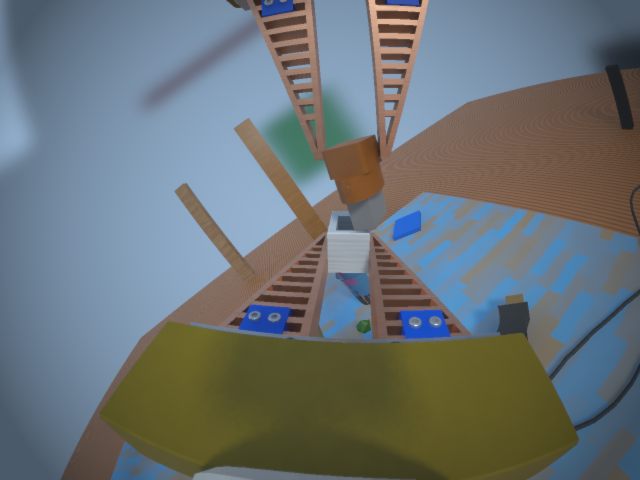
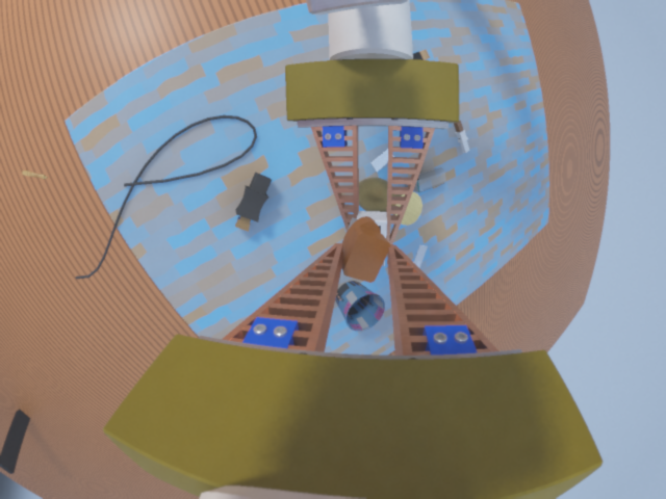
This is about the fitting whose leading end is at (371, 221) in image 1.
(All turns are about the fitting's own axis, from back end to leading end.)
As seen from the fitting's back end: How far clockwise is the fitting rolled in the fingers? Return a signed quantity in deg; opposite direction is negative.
+21.9
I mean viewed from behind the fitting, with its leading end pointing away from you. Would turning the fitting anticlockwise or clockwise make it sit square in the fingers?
Anticlockwise
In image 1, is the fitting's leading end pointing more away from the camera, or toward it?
Away
